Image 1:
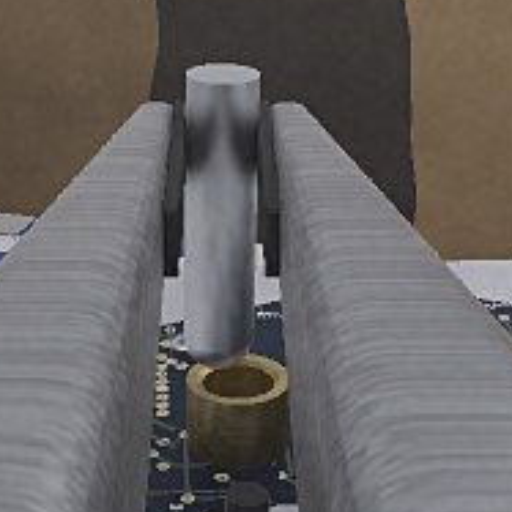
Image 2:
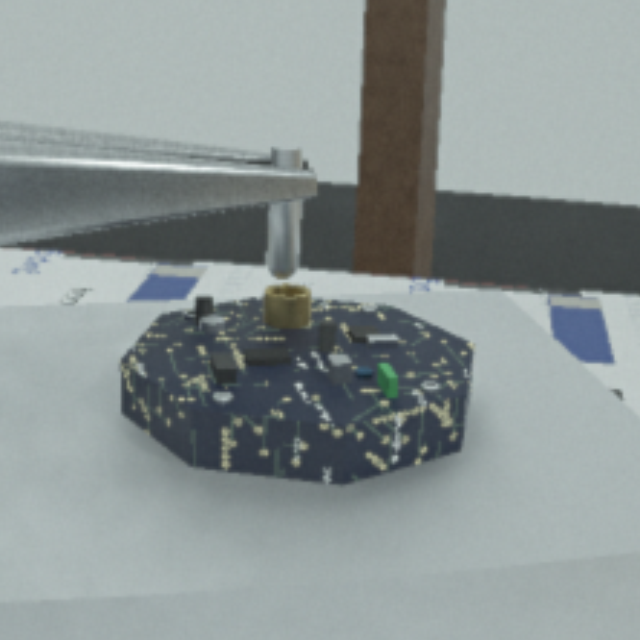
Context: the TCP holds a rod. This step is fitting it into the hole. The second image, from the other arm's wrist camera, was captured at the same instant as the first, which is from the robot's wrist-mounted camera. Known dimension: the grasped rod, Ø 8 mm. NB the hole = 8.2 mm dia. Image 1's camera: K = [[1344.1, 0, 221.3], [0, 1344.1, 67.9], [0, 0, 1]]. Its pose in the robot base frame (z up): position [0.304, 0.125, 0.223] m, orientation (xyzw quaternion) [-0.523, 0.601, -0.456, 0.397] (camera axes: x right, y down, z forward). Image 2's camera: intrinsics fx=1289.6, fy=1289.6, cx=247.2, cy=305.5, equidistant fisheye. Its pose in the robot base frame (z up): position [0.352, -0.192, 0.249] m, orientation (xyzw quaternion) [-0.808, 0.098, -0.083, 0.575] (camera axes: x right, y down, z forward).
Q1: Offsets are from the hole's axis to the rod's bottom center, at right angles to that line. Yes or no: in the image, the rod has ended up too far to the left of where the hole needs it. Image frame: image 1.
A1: Yes
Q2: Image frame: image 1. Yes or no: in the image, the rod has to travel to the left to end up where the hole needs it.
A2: No
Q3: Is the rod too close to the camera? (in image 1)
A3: Yes.
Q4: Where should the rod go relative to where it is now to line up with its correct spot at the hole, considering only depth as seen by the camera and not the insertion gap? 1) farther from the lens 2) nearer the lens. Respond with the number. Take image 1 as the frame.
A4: 1
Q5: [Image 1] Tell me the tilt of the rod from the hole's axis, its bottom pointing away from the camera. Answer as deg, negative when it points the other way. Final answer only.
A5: 0
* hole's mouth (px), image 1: (238, 378)
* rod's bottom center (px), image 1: (218, 364)
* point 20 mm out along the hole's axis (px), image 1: (238, 216)
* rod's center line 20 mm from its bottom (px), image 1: (220, 200)
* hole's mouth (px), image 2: (288, 290)
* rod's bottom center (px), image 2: (282, 278)
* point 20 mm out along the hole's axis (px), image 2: (290, 213)
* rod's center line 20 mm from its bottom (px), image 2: (285, 202)
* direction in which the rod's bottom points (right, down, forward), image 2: [-0.03, 0.94, 0.34]
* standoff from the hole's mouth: 2.3 mm
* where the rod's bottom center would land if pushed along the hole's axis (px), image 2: (281, 287)
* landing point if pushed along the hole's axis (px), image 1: (218, 383)
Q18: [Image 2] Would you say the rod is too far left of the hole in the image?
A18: Yes
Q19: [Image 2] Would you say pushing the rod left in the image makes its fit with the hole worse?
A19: Yes
